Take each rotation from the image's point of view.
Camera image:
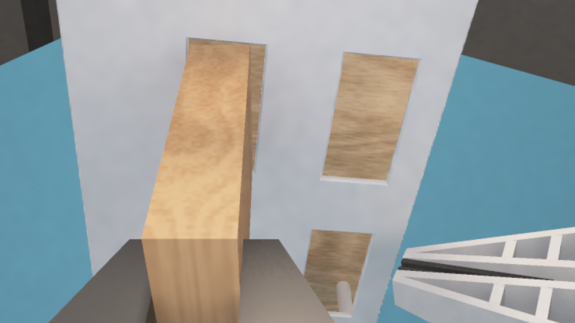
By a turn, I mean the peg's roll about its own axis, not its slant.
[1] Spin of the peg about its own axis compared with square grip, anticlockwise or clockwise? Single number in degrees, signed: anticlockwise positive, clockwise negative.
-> 0.0
